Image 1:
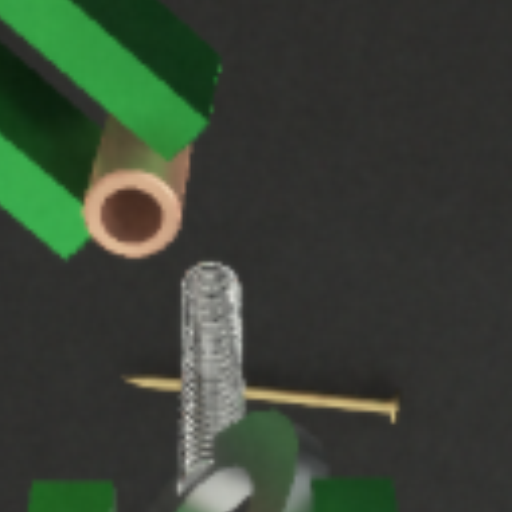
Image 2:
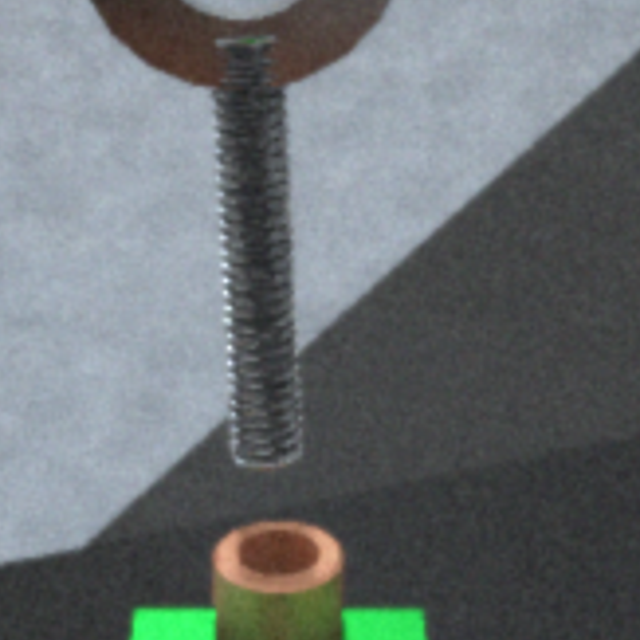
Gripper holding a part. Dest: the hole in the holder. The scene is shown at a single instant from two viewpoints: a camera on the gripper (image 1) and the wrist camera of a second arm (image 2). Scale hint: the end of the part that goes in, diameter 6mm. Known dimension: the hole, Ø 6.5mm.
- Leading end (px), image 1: (210, 285)
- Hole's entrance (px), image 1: (131, 216)
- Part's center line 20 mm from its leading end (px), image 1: (211, 393)
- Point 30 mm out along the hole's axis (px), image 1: (98, 374)
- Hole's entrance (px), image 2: (278, 552)
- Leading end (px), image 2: (266, 455)
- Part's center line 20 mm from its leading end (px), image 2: (255, 221)
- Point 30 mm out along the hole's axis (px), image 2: (278, 181)
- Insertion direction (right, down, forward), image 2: [0.00, 0.87, 0.50]
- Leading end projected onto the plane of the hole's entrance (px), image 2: (266, 485)
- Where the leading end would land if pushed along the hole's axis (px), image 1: (211, 272)

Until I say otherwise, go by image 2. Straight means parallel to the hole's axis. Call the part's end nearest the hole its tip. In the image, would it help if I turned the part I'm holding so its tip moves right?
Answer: No

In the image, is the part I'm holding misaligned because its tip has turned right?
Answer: Yes

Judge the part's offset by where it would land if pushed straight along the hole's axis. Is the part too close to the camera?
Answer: No.

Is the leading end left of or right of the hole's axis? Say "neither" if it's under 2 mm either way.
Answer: neither

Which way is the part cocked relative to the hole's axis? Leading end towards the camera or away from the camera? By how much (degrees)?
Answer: 3° towards

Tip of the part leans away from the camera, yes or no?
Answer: No
